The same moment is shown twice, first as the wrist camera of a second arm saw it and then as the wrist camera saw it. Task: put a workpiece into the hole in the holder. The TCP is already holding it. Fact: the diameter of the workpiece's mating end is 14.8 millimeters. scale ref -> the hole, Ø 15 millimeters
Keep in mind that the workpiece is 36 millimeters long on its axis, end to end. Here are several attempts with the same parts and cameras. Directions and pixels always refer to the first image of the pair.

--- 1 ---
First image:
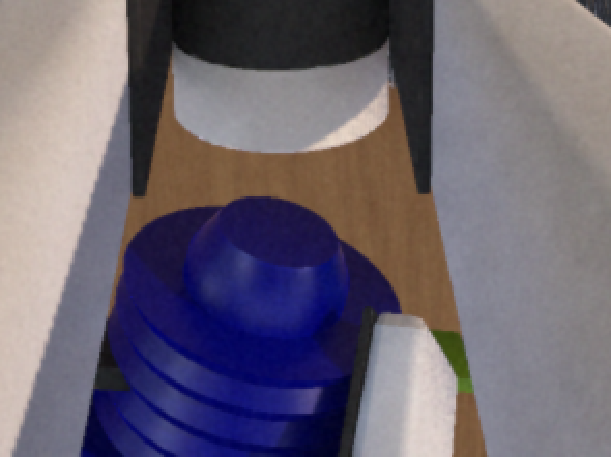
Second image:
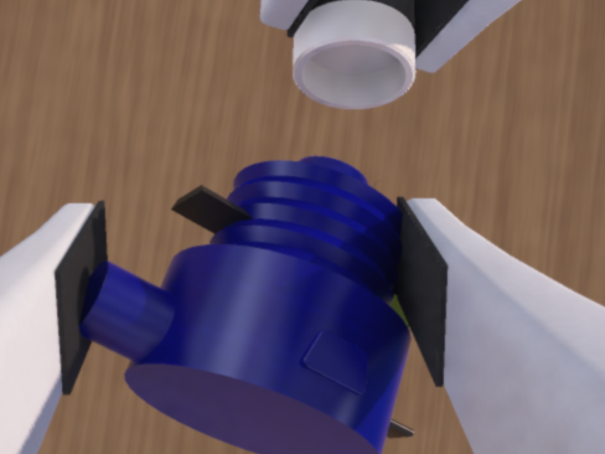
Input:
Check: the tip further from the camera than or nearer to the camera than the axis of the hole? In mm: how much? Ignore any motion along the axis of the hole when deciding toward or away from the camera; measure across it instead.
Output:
Further, 6.1 mm
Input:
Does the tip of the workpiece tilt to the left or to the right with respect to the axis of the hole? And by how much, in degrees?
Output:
Right, 14°
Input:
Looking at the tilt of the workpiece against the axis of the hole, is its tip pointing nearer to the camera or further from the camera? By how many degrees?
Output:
Nearer, 5°
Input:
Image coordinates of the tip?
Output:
(278, 230)

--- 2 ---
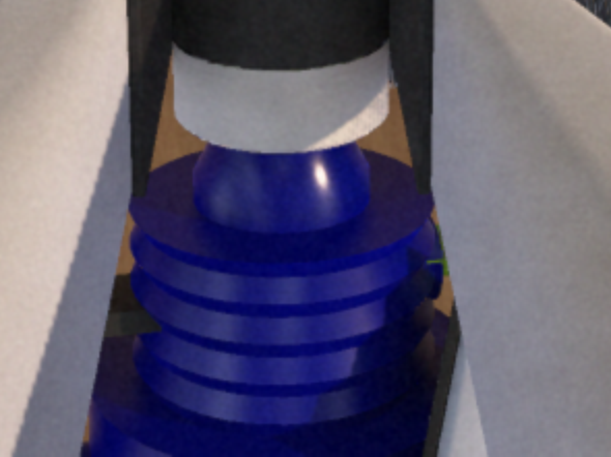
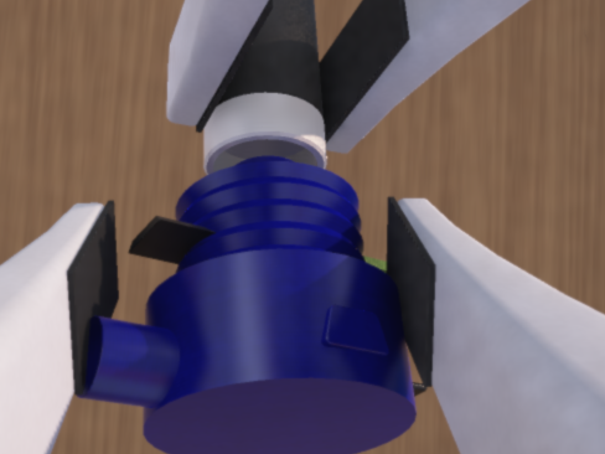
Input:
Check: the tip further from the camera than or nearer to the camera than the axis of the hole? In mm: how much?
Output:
0.0 mm
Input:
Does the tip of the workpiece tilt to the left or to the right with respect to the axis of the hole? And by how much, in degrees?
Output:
0°
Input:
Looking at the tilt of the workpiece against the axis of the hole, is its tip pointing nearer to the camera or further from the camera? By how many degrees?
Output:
Further, 2°
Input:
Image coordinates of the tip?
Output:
(281, 129)

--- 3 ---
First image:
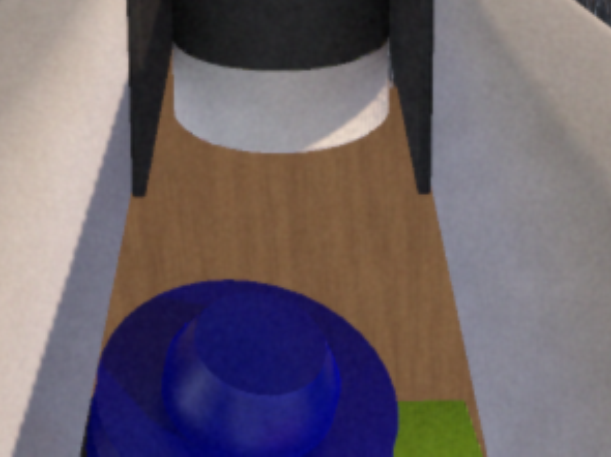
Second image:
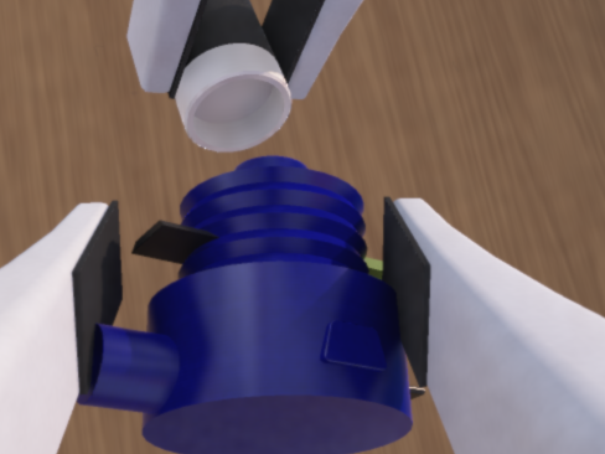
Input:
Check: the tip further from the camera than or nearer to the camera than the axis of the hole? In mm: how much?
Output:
Nearer, 5.1 mm
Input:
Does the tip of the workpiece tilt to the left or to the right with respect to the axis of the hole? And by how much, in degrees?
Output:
Right, 10°
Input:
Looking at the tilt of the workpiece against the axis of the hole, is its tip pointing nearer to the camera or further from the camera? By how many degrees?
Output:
Nearer, 16°
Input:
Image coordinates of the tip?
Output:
(260, 342)

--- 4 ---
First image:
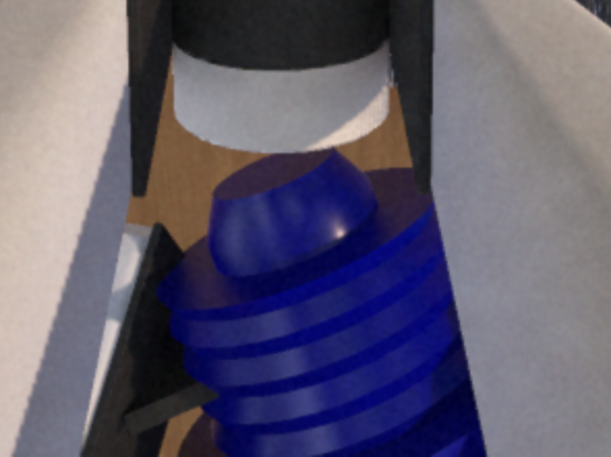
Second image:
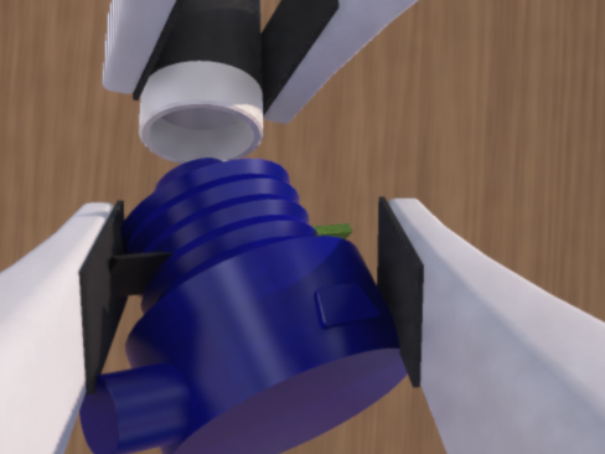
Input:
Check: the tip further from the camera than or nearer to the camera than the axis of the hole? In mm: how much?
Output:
Further, 2.2 mm
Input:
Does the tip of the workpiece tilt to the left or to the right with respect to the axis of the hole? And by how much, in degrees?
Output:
Left, 20°
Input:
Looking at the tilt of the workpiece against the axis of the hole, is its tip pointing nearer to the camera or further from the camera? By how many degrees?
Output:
Further, 9°
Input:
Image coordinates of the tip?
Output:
(272, 170)
